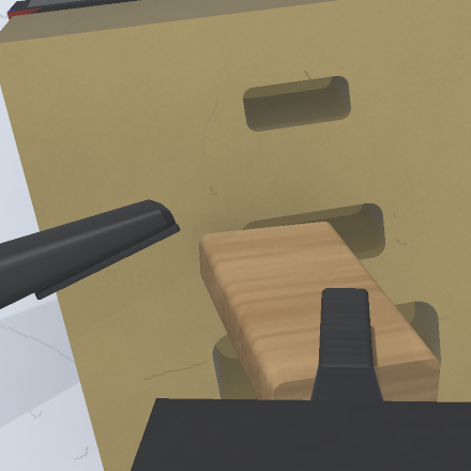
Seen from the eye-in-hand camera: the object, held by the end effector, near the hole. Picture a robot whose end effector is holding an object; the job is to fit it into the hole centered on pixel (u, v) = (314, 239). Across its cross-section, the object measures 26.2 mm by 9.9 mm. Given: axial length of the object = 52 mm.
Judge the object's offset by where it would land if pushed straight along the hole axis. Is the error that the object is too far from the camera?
No

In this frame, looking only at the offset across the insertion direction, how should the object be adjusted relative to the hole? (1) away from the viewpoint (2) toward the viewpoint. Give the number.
1

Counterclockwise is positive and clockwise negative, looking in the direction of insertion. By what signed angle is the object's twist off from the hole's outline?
-7°

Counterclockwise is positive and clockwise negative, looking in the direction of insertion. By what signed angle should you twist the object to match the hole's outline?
+7°

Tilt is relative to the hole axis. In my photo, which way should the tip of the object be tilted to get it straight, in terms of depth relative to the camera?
Away from the camera

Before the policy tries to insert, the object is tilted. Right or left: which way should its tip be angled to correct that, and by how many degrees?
Right, 9 degrees

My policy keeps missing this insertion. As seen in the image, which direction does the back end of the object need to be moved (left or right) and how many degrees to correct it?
Left, 9 degrees

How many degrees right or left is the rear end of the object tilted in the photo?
9° right.

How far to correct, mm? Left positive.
-9.5 mm

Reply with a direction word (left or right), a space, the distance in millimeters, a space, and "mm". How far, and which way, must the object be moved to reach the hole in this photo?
right 9.5 mm

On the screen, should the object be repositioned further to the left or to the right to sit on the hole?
It should be repositioned further to the right.
